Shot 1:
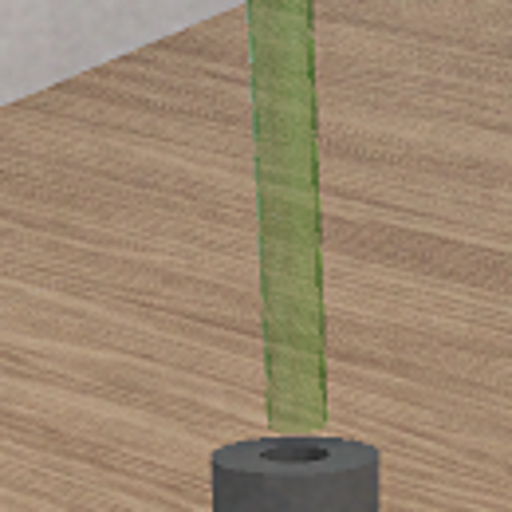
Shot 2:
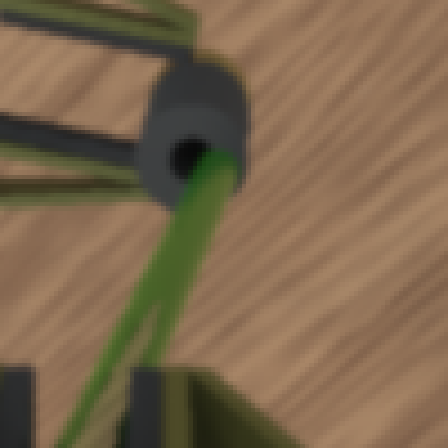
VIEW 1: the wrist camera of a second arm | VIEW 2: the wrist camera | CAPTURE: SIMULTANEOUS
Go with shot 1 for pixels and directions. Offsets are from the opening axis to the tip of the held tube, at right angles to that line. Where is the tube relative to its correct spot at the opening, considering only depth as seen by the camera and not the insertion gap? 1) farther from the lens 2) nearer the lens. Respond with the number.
1

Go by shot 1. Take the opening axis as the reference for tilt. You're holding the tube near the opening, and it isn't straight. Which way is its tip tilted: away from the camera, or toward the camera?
away

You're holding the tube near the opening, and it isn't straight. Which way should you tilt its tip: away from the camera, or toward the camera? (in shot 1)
toward

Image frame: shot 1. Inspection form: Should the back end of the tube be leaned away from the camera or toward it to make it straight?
The back end should be leaned 4° away from the camera.
